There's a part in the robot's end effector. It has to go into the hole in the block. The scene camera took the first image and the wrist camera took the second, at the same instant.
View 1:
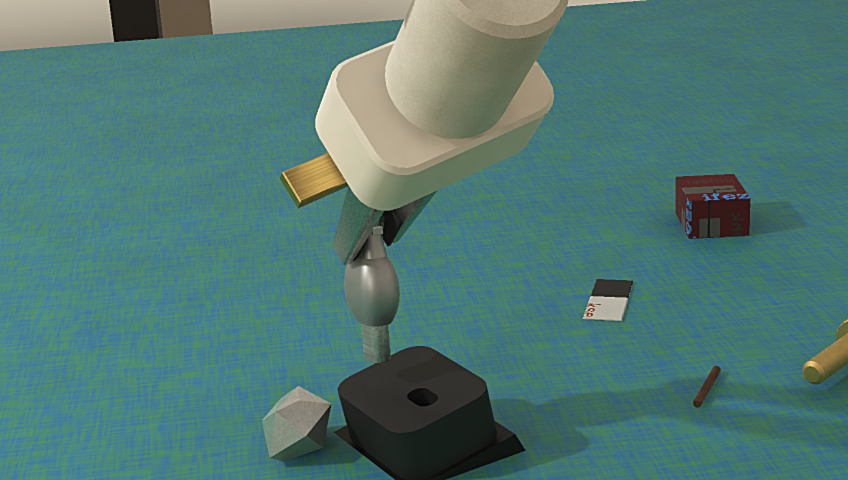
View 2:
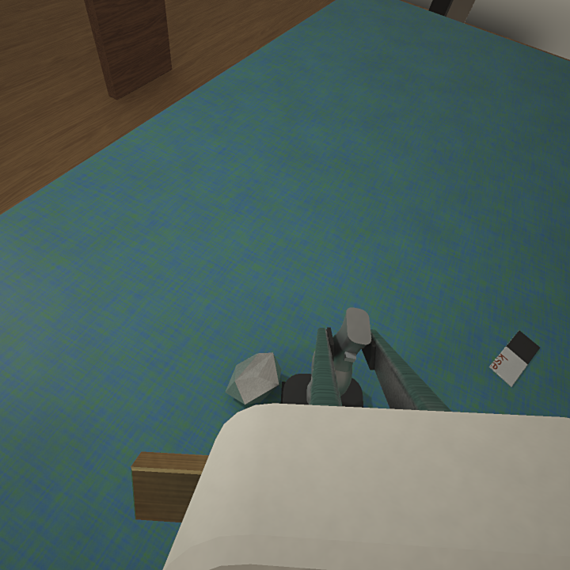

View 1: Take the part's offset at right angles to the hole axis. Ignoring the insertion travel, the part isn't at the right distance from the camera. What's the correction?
Bring it closer to the camera.
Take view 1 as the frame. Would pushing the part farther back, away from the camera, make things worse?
Yes
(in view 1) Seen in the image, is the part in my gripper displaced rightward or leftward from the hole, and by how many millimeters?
Leftward, 15.3 mm
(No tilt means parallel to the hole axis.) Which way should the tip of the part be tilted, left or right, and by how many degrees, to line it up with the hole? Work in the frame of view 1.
Right, 9 degrees
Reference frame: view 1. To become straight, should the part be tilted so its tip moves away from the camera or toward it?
It should be tilted so its tip moves away from the camera.
